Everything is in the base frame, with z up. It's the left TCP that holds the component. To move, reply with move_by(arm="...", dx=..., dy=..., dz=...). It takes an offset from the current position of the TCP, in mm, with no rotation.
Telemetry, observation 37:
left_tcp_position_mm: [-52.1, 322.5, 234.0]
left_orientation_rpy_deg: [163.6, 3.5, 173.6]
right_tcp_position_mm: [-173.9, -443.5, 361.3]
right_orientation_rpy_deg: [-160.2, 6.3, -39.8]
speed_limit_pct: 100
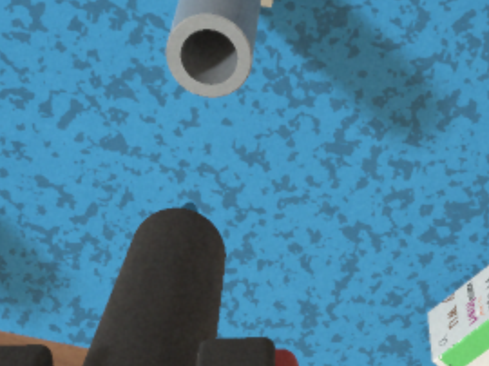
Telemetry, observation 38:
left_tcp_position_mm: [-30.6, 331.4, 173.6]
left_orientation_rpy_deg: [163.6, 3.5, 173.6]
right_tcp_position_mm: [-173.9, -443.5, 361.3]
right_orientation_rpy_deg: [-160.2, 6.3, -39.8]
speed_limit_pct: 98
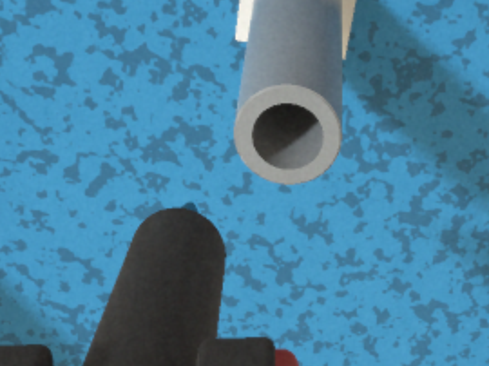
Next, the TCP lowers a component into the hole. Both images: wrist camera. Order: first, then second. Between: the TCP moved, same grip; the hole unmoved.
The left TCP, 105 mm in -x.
move_by(arm="left", dx=-105.0, dy=0.0, dz=0.0)
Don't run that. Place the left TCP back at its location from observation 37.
move_by(arm="left", dx=-21.5, dy=-8.9, dz=60.4)
